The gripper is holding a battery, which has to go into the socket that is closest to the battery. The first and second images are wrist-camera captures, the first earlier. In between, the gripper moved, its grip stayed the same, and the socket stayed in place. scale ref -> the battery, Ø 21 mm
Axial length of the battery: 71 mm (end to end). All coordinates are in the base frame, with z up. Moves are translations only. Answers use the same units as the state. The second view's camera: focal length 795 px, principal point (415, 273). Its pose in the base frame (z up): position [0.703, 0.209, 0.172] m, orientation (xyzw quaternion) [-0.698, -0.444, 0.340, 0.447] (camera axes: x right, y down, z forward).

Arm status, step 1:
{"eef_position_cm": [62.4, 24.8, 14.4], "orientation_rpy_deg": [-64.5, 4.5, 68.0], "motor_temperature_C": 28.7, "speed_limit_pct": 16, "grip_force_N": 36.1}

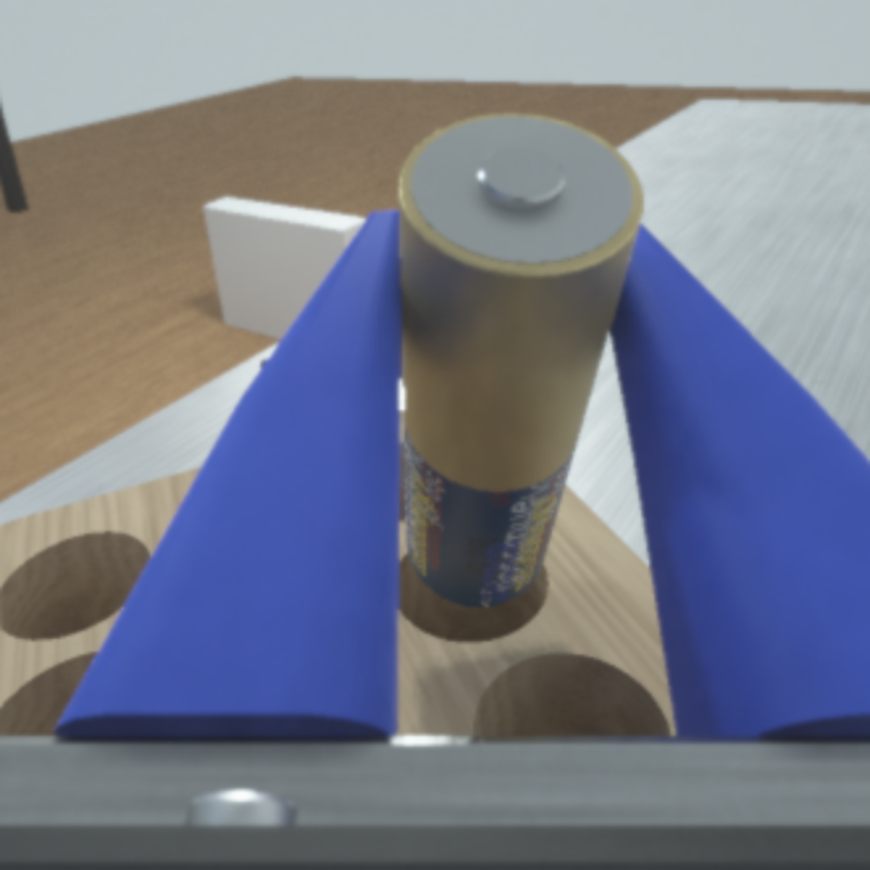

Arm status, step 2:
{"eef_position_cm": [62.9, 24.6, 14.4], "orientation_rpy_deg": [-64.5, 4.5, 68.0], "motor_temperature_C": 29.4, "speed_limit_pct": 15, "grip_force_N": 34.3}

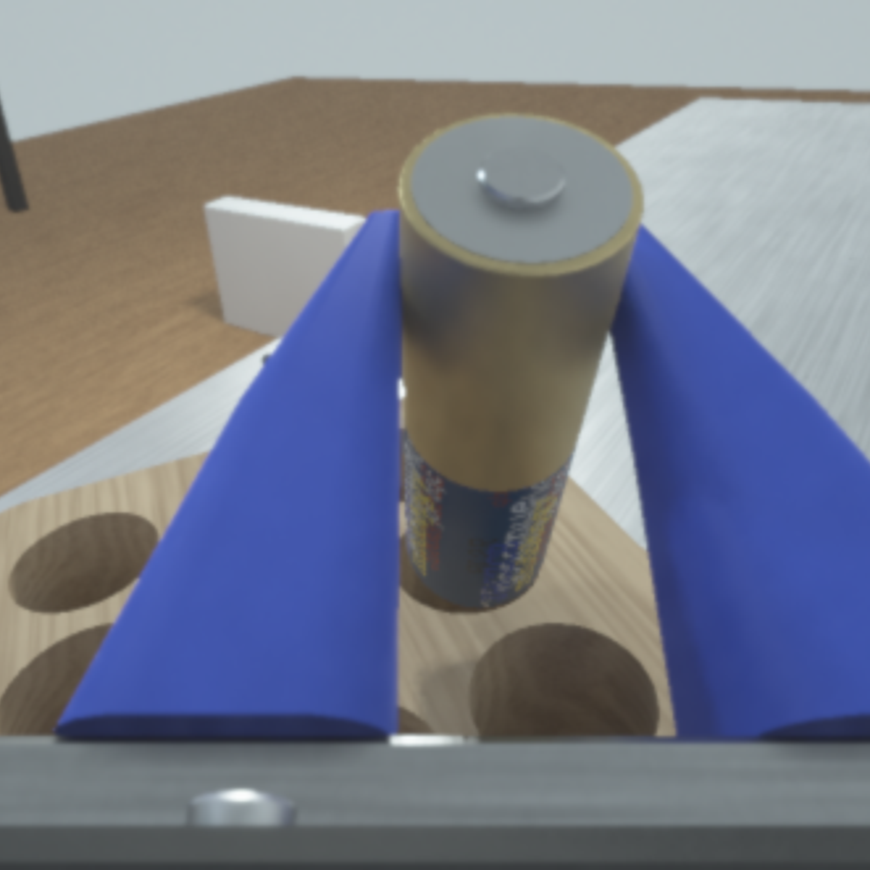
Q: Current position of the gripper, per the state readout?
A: [62.9, 24.6, 14.4]
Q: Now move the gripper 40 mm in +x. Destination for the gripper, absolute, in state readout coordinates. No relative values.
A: [66.9, 24.6, 14.4]
